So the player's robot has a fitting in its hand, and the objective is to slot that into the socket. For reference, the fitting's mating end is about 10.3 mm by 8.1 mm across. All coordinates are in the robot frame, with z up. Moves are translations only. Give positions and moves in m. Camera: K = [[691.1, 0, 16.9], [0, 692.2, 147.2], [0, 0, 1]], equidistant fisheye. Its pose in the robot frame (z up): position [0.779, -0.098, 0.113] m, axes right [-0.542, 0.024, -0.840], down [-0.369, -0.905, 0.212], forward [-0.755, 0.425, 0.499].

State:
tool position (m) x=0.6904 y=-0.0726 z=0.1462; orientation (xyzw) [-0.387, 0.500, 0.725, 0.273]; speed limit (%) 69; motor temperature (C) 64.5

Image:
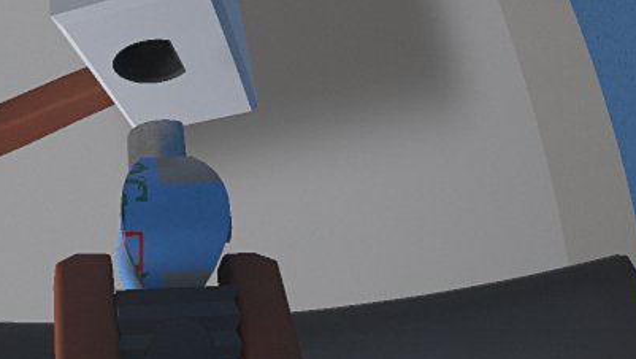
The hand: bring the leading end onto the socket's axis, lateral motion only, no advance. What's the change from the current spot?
x=-0.0001 y=0.0000 z=0.0000
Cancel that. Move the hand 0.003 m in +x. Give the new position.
x=0.6934 y=-0.0726 z=0.1462
